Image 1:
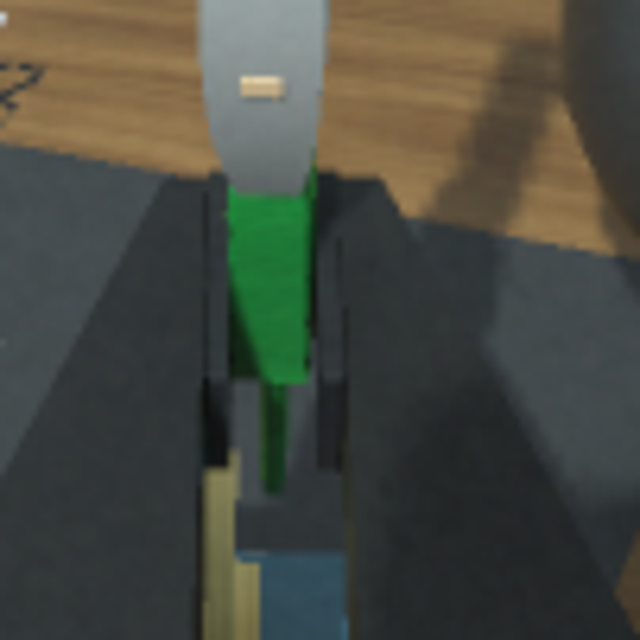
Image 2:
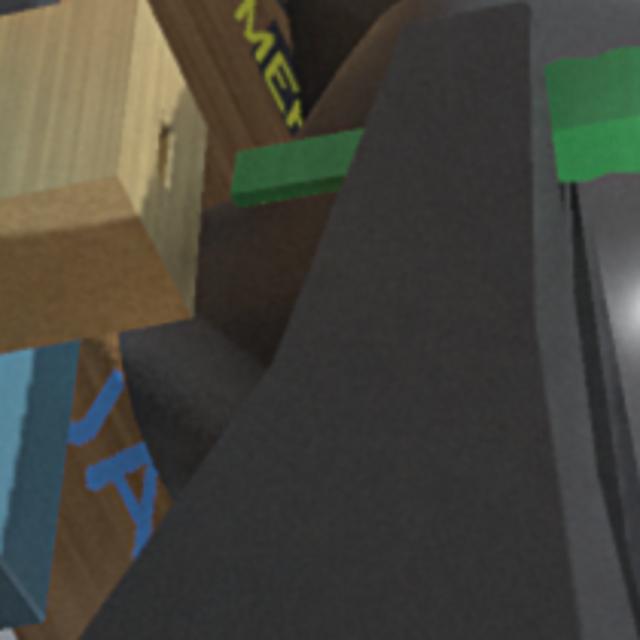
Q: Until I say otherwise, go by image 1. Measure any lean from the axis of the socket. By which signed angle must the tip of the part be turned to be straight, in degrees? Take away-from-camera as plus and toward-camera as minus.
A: -3°
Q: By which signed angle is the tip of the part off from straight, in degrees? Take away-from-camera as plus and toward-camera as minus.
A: +3°
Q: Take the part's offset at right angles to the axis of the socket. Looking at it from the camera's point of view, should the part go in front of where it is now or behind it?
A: front
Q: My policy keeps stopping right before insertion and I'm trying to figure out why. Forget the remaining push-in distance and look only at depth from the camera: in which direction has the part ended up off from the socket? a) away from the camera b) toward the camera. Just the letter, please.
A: a
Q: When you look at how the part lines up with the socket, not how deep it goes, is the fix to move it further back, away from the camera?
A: No
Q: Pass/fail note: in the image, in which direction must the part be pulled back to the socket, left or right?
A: Left
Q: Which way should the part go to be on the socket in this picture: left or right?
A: left
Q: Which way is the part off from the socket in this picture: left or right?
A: right
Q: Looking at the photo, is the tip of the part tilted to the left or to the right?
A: To the right.
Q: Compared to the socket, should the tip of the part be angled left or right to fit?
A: Left.
